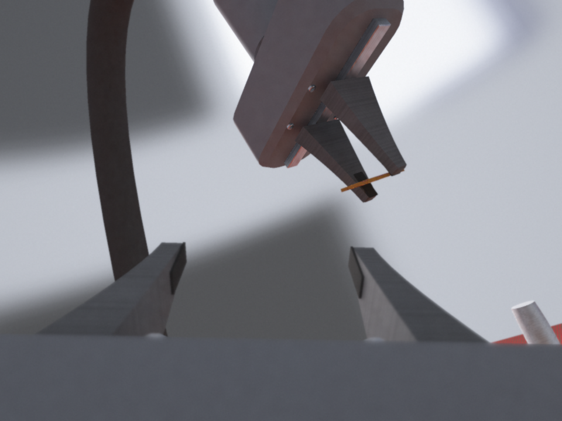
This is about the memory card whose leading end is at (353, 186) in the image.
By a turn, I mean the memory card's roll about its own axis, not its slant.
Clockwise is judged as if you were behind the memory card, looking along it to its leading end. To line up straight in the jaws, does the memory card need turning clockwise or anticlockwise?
clockwise
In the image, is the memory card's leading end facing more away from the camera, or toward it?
toward
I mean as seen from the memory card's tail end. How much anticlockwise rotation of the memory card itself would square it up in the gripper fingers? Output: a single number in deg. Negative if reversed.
-20
